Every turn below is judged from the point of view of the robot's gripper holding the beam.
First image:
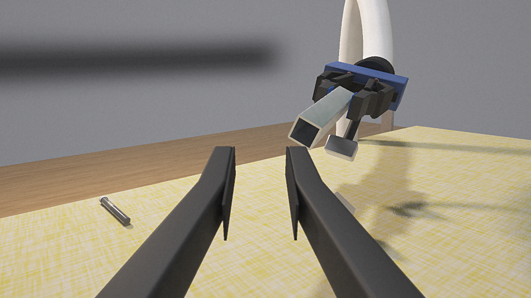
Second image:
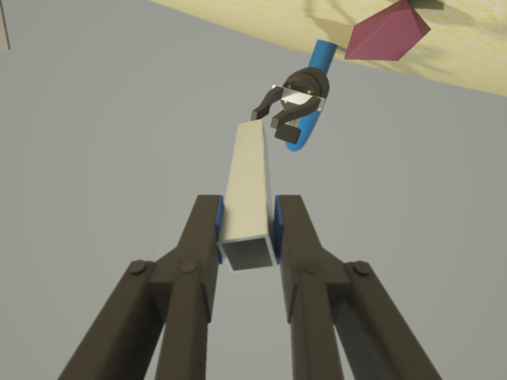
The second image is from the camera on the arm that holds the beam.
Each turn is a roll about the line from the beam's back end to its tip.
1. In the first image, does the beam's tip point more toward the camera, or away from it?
Toward
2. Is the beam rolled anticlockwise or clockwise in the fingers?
Anticlockwise
